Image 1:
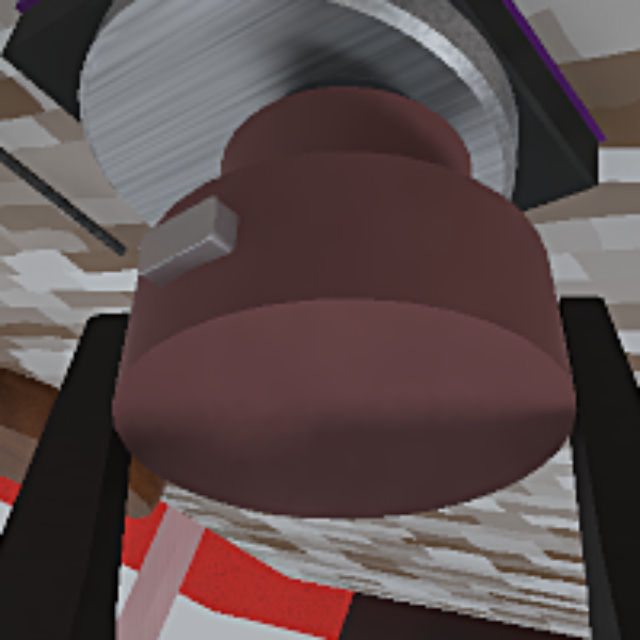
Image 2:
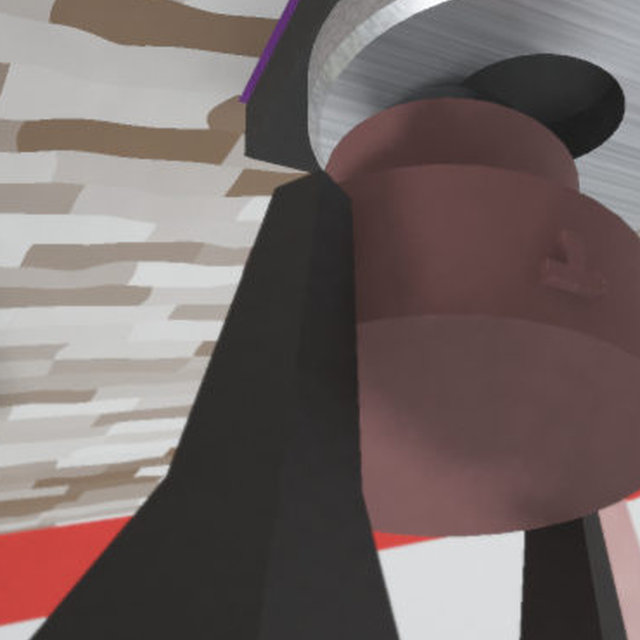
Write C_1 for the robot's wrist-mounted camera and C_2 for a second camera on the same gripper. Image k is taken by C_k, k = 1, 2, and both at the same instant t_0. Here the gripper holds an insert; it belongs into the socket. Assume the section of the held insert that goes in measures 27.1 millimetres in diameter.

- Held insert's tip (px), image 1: (347, 139)
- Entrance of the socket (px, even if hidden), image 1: (336, 177)
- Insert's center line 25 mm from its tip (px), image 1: (347, 270)
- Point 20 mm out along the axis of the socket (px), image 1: (316, 272)
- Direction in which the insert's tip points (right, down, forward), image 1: [-0.04, -0.85, 0.53]
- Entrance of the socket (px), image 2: (534, 115)
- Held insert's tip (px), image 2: (452, 151)
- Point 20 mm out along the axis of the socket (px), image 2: (546, 230)
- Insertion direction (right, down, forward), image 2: [-0.08, -0.91, 0.40]
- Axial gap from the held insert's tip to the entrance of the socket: 3.6 mm
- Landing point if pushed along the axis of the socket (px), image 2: (451, 131)
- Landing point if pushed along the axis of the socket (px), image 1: (351, 122)
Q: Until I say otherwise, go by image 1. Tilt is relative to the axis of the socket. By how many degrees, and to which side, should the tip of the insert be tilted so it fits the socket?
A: 9° to the right
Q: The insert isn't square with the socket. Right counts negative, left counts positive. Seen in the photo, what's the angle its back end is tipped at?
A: -9°
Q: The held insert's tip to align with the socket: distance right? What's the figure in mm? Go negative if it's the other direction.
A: -0.4
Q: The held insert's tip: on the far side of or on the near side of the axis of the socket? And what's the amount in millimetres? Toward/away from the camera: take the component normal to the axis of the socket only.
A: 13.0 mm to the near side
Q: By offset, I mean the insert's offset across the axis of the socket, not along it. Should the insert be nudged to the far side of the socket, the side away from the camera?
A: Yes
